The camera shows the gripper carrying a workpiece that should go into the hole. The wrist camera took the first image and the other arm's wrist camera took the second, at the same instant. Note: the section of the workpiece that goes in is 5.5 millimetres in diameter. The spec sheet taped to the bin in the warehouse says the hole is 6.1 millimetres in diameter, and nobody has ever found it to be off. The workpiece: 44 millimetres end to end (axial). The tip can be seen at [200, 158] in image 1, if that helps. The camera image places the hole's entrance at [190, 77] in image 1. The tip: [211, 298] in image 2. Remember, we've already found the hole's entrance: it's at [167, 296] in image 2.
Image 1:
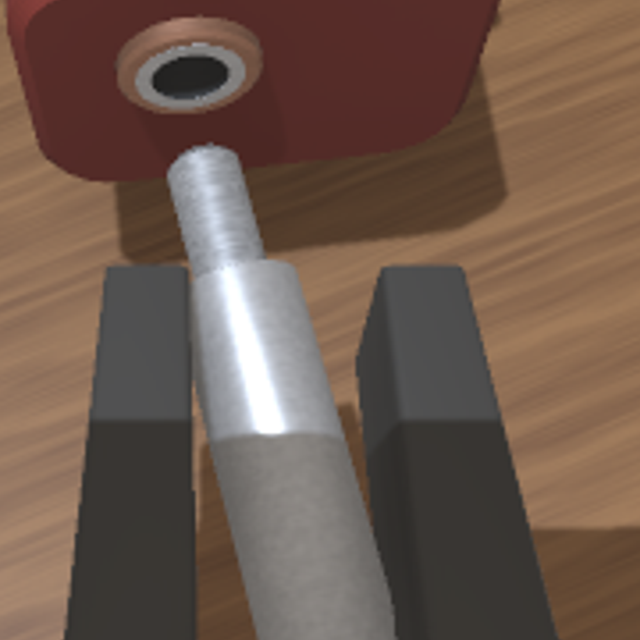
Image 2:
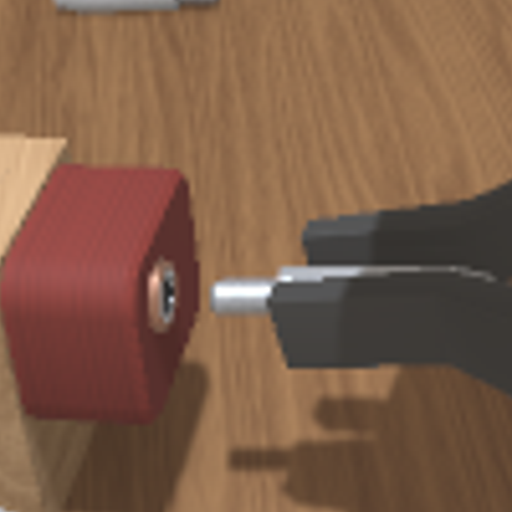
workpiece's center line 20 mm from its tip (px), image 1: [266, 403]
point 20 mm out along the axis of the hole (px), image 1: [218, 315]
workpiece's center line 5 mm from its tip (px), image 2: [243, 297]
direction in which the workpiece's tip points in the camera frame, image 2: [-1.00, 0.01, -0.09]
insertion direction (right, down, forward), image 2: [-1.00, -0.06, 0.03]
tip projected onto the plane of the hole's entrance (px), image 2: [167, 295]
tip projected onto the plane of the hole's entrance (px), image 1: [190, 77]

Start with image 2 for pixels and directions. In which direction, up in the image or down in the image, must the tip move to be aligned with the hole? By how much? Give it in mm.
0.0 mm

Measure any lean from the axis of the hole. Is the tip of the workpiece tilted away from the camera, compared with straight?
No

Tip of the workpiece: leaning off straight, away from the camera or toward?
Toward
